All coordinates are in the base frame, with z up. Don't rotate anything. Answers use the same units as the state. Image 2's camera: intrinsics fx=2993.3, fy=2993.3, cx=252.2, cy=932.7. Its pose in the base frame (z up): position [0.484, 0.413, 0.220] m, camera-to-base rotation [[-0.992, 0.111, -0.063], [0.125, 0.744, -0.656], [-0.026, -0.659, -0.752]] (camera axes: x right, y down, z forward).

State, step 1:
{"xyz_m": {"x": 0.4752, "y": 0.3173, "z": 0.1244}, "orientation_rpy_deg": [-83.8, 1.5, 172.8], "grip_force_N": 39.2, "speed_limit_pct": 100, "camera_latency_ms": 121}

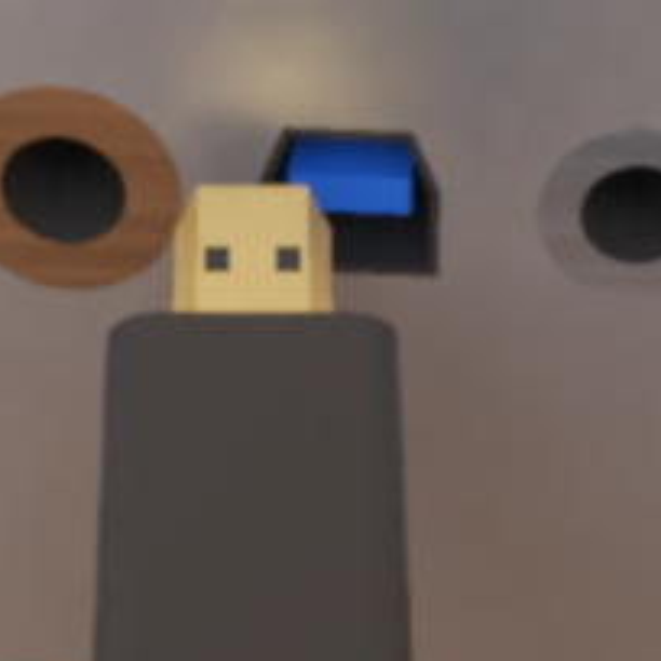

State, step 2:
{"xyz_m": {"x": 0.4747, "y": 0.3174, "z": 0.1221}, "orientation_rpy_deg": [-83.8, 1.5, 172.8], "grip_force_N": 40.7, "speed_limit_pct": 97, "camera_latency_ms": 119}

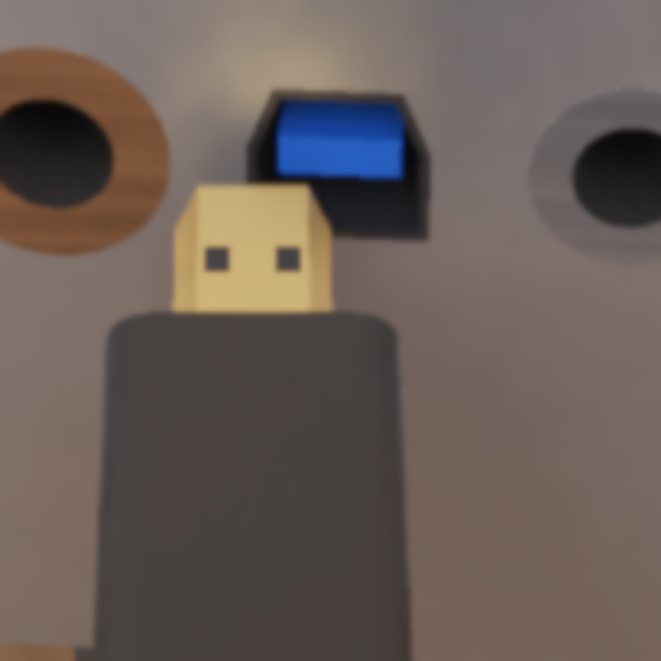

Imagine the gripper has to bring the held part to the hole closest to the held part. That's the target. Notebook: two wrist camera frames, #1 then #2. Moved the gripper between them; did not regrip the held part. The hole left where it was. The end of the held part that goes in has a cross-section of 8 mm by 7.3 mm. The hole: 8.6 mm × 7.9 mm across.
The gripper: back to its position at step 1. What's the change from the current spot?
{"x": 0.0005, "y": -0.0001, "z": 0.0023}
